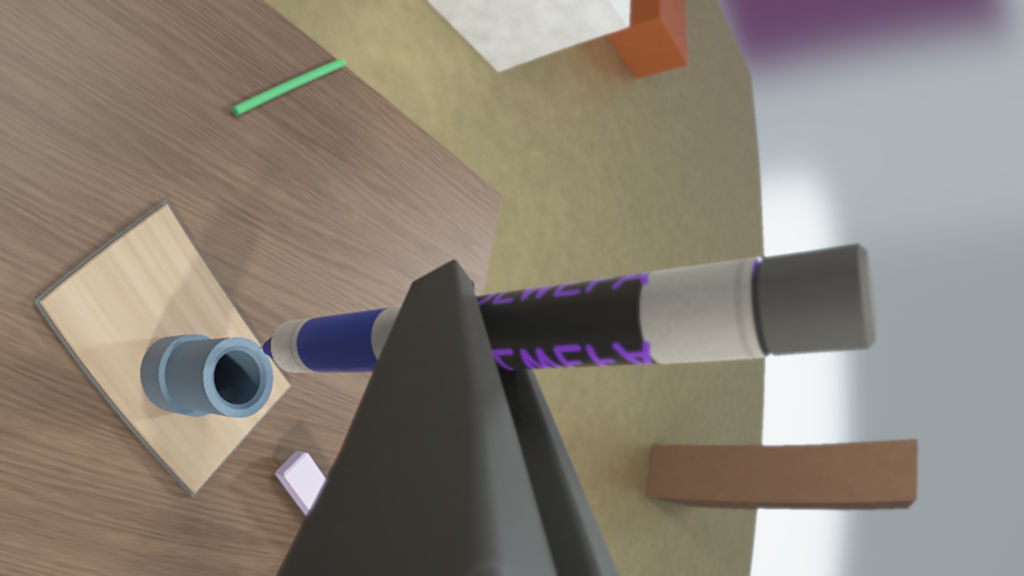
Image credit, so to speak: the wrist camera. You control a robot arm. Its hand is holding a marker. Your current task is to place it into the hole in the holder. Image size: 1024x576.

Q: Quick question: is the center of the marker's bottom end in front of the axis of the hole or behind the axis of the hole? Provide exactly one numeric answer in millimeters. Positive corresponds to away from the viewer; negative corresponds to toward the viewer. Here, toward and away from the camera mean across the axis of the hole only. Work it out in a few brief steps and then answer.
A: Leading end at [261, 348], hole at [239, 377]
Gap along the axis ≈ 2.7 mm
Pushed straight in, it lands at [256, 348]
Its miss has a component of 17.9 px away from the viewer
Scale that way ≈ 3.07 px/mm
Offset = 17.9 / 3.07 = 5.8 mm
=> +5.8

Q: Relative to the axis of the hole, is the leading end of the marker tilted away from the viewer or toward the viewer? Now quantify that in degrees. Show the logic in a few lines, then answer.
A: Leading end at [261, 348]
50 mm back along its center line: [367, 341]
If it were straight, that would be at [375, 342]
The difference has a component of 7.5 px toward the viewer
At about 3.55 px/mm, that's 7.5 / 3.55 = 2.1 mm
Its tail end leans asin(2.1 / 50) = 2° that way, so its leading end points away from the viewer
=> 2 degrees away

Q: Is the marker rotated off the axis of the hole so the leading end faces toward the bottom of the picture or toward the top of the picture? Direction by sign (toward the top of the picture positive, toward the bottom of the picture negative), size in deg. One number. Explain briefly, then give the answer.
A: Leading end at [261, 348]
50 mm back along its center line: [367, 341]
If it were straight, that would be at [375, 342]
The difference has a component of 1.3 px toward the top of the picture
At about 4.69 px/mm, that's 1.3 / 4.69 = 0.3 mm
Its tail end leans asin(0.3 / 50) = 0° that way
=> 0

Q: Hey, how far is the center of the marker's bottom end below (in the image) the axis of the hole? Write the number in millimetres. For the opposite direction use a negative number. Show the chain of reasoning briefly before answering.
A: Leading end at [261, 348], hole at [239, 377]
Gap along the axis ≈ 2.7 mm
Pushed straight in, it lands at [256, 348]
Its miss has a component of 28.8 px toward the top of the picture
Scale that way ≈ 3.59 px/mm
Offset = 28.8 / 3.59 = 8.0 mm
=> -8.0
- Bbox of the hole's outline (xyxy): [215, 350, 262, 404]
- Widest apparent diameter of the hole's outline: 55 px
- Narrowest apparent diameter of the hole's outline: 47 px
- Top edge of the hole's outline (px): [238, 350]
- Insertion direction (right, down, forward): [-0.81, 0.10, 0.58]
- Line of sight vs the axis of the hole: 27 degrees
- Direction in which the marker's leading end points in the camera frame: [-0.78, 0.11, 0.61]
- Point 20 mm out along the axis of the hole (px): [275, 378]
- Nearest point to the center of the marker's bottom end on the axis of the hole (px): [243, 377]
